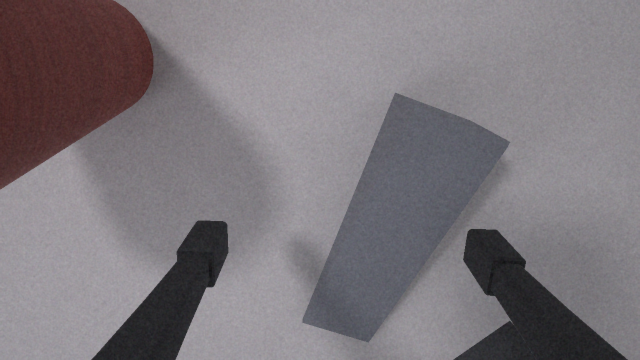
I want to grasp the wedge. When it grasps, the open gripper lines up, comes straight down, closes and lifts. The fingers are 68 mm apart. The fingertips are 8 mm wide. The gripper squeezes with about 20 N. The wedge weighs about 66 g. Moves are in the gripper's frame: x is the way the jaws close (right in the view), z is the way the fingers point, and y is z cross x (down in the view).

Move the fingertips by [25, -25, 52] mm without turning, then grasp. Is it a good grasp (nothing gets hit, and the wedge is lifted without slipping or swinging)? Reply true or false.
true

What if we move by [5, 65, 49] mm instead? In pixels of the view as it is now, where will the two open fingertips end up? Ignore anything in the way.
[267, 321] and [419, 325]
